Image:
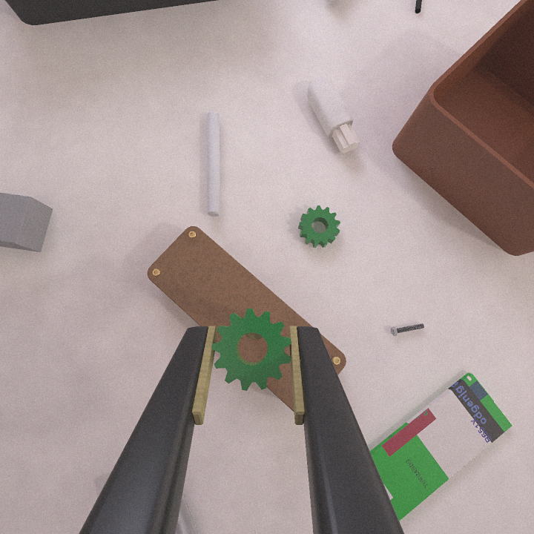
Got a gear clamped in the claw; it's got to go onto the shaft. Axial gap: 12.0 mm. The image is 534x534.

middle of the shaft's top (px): x=255, y=328
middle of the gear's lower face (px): x=252, y=346
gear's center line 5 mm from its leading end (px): x=252, y=348
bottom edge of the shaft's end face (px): x=255, y=340
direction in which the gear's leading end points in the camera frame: [0.00, 0.17, 0.98]
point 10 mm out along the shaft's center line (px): x=254, y=328
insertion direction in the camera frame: [0.00, 0.19, 0.98]
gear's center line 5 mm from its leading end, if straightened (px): x=252, y=347
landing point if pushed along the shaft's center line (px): x=254, y=345

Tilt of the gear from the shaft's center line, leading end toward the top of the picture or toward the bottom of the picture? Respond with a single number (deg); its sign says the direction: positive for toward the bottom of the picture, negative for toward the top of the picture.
-1

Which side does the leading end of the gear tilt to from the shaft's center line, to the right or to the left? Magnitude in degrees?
0°

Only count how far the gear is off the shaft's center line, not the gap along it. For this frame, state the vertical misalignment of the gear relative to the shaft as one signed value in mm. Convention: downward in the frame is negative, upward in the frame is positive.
-6.3 mm
